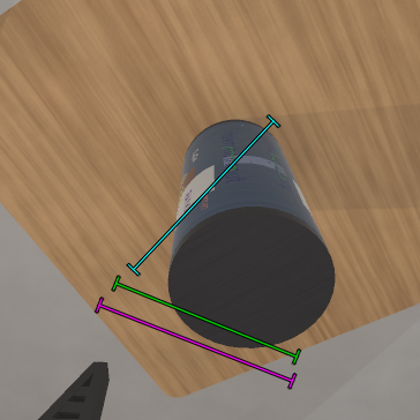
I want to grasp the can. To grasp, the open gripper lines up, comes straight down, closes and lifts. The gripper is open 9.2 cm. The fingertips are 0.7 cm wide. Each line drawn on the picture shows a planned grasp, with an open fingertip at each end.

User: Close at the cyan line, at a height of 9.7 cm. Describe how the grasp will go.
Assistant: It slips out as the fingers close.
